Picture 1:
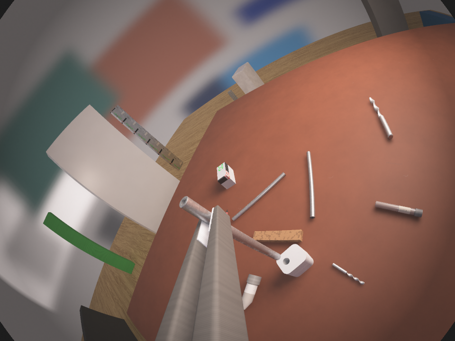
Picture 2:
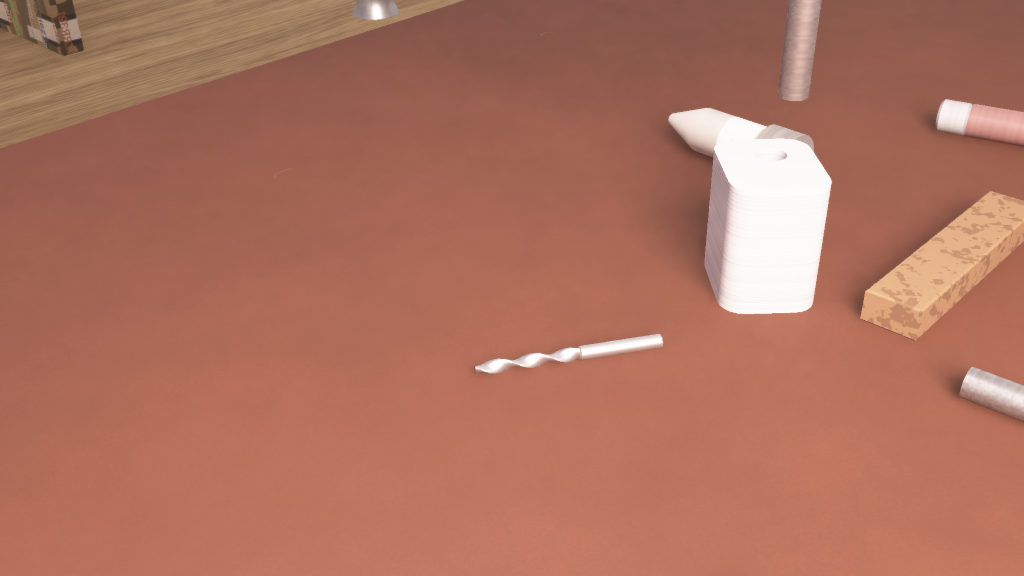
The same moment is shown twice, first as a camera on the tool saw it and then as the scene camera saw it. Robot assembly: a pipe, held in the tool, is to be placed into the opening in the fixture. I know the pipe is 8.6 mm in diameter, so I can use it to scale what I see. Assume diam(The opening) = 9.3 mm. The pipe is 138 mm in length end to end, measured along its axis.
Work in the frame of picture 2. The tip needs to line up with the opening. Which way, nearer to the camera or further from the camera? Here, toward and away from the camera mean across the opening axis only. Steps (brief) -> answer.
Picture 2: tip at (792, 95), opening at (771, 154)
Picture 1: tip at (277, 256), opening at (286, 261)
Let g be the gap along the axis, d the offset away from picture 2's camera, and s the offset to the right in picture 2
s ≈ 4.0 mm
In picture 2 it looks 17.1 mm out along the axis: 0.91 g + 0.4 d = 17.1
In picture 1 it looks -0.1 mm across the axis (down is positive): 0.76 d - 0.65 s = -0.1
Solving: g = 17.3 mm, d = 3.3 mm
Answer: Nearer
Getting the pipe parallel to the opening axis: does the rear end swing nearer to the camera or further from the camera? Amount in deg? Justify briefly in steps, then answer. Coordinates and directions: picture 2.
If it were straight, the pipe would be seen about 69° from end-on
It's seen about 69° from end-on
Its rear end leans 69 - 69 = 0°
Answer: 0°
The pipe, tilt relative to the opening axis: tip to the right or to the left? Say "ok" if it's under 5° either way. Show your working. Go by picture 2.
Tip at (792, 95)
20 mm back along its center line: (801, 26)
If it were straight, that would be at (801, 26)
The difference has a component of 0.0 px to the right
At about 3.74 px/mm, that's 0.0 / 3.74 = 0.0 mm
Its rear end leans asin(0.0 / 20) = 0° that way
Answer: ok
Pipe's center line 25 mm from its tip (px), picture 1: (267, 251)
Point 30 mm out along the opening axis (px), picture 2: (783, 55)
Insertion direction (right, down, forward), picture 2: [0.02, 0.85, 0.52]
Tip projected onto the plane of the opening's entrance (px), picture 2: (785, 151)
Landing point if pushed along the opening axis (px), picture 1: (283, 259)
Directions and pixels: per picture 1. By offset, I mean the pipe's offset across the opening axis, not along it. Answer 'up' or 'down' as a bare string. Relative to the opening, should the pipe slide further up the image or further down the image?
down
